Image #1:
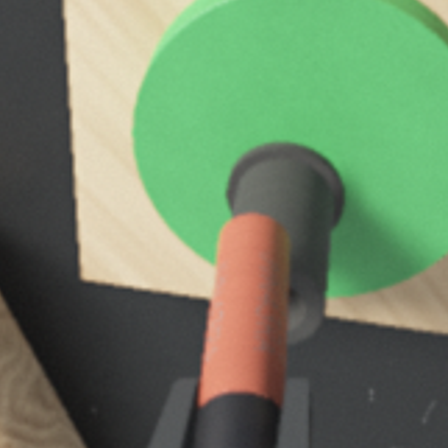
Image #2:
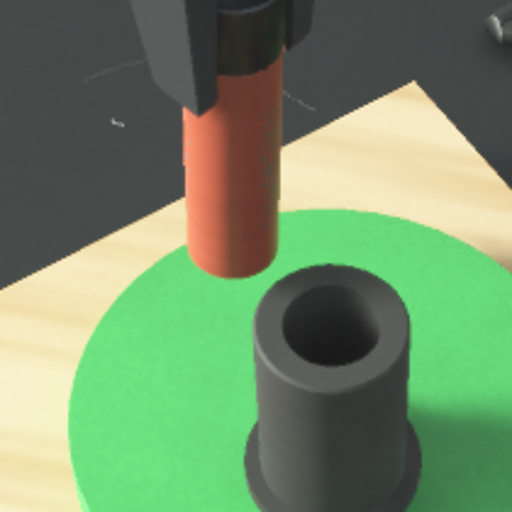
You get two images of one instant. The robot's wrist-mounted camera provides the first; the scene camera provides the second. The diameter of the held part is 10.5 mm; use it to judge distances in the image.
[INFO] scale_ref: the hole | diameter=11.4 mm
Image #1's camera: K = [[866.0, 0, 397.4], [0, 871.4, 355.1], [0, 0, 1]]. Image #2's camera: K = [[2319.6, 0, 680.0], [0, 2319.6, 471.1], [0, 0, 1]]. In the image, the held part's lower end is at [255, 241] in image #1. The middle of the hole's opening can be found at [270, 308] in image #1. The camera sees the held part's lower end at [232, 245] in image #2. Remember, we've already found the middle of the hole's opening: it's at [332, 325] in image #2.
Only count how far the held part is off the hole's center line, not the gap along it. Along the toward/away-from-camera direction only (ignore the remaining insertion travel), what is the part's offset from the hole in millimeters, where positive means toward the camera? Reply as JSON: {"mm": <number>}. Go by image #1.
{"mm": 14.7}

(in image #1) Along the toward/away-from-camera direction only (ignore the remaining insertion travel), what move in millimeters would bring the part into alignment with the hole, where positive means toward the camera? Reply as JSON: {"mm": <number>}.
{"mm": -14.7}

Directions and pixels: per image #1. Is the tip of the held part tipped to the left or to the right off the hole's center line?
left

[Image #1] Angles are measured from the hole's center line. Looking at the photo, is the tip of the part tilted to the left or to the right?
To the left.

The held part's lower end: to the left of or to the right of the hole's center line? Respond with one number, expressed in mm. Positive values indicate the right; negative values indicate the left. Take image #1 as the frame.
-3.9

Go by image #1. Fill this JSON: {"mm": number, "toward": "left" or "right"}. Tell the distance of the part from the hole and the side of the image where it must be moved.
{"mm": 3.9, "toward": "right"}

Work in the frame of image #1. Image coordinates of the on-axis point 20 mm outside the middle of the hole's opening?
[258, 400]

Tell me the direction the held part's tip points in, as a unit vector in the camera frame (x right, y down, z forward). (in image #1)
[-0.06, -0.72, 0.69]

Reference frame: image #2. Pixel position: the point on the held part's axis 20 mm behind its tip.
[232, 131]

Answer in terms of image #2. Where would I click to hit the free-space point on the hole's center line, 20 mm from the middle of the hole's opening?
[331, 220]

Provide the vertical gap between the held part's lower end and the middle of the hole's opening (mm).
1.6

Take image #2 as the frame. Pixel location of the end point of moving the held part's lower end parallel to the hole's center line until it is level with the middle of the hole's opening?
[233, 254]

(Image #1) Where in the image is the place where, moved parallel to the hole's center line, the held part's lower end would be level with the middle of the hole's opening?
[256, 234]

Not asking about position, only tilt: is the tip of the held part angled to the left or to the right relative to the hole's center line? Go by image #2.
left

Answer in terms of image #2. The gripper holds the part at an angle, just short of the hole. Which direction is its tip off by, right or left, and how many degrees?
Left, 2 degrees

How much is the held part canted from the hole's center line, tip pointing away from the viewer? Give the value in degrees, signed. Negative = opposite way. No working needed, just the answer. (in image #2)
-2

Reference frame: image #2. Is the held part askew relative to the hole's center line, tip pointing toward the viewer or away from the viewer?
toward
